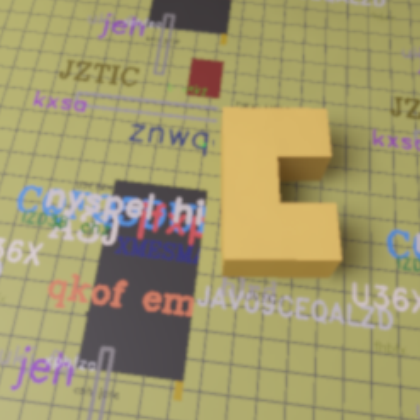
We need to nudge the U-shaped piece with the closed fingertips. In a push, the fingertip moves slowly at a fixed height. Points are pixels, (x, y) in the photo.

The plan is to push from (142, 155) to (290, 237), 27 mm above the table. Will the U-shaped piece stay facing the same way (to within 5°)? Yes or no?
No

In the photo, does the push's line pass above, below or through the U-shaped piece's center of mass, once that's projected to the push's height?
Below it

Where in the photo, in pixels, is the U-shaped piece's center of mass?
(270, 191)

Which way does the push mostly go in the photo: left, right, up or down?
right
